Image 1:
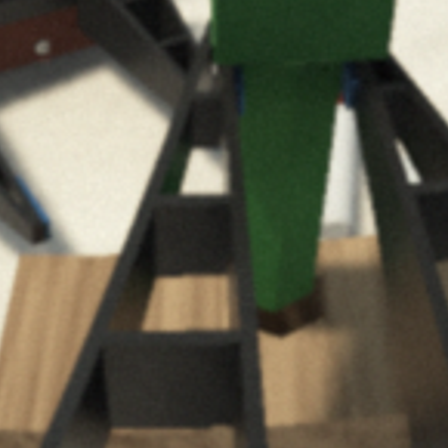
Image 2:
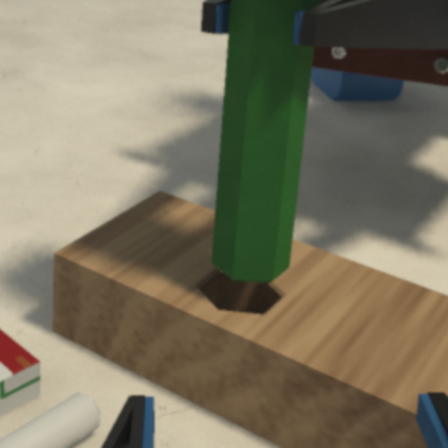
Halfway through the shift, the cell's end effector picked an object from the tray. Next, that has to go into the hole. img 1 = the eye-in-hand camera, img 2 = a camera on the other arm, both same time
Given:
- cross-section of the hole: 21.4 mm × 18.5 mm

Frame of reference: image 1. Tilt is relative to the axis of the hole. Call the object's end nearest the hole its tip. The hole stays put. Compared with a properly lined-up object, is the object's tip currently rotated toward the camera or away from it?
The tip is rotated 5° away from the camera.
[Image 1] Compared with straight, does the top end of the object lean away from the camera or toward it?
toward
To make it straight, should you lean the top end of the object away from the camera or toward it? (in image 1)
away
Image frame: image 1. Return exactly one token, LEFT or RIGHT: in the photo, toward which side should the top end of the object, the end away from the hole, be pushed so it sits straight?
LEFT
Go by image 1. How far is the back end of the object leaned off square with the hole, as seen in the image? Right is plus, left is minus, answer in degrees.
5°
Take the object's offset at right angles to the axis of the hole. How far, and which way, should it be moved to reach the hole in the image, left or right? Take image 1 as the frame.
2 mm right
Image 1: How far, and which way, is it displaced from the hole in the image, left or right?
2 mm left
